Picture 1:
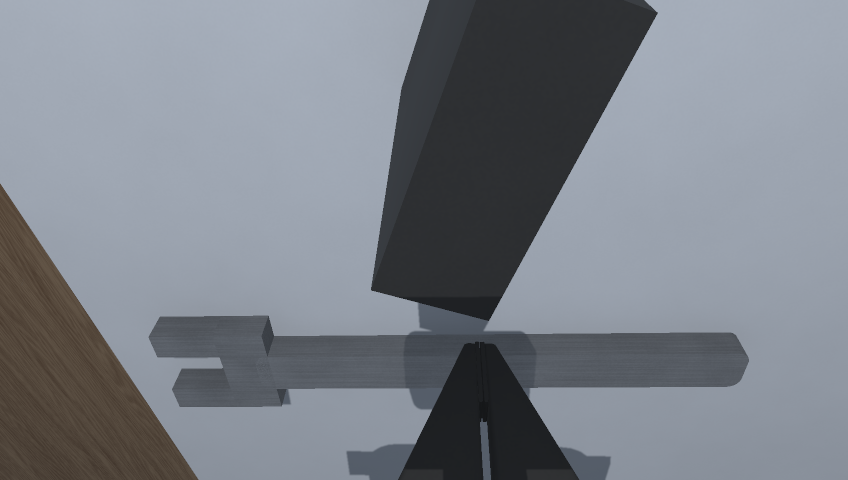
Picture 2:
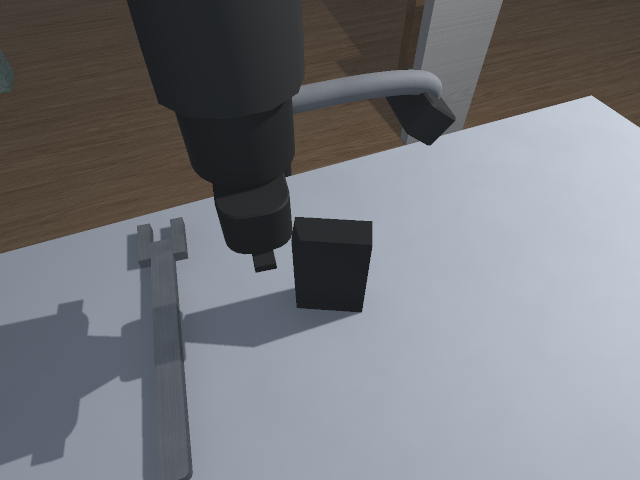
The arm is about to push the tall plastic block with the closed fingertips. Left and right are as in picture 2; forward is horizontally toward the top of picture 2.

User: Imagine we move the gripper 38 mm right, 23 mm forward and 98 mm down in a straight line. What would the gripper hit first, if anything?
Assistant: The tall plastic block
